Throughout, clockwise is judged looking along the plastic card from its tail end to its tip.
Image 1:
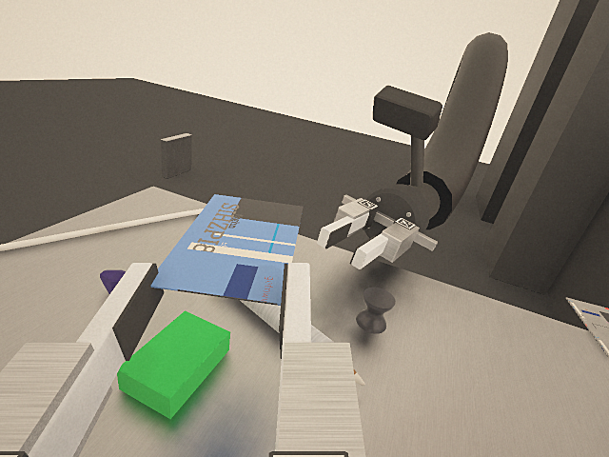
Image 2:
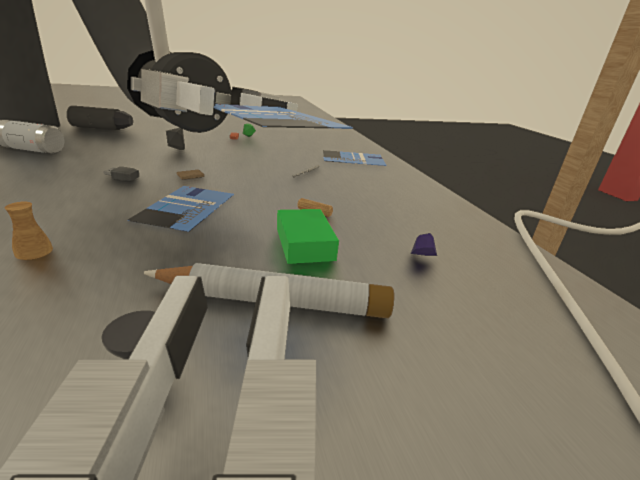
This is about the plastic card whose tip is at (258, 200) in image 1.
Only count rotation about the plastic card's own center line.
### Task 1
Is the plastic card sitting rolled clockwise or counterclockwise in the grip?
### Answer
clockwise

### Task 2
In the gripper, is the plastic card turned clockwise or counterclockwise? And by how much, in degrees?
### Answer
6° clockwise
